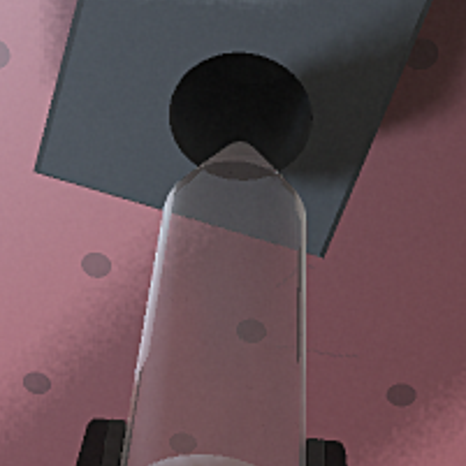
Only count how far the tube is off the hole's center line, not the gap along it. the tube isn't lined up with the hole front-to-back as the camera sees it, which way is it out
back, away from the camera

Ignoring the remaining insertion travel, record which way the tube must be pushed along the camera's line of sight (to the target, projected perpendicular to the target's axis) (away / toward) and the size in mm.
Toward, 6.4 mm

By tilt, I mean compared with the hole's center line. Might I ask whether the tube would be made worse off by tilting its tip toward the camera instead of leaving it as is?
Yes

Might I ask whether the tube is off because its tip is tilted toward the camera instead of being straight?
Yes
